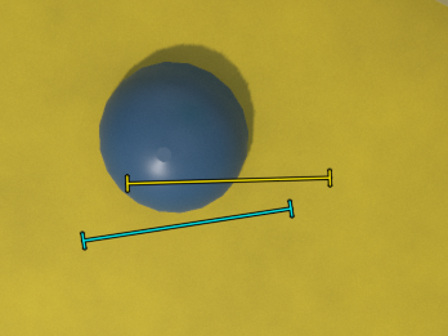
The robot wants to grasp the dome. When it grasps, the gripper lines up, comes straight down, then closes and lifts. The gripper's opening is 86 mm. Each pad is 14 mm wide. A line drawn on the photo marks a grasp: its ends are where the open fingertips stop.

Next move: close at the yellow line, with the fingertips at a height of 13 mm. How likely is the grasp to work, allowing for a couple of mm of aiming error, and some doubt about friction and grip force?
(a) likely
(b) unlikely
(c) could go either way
b
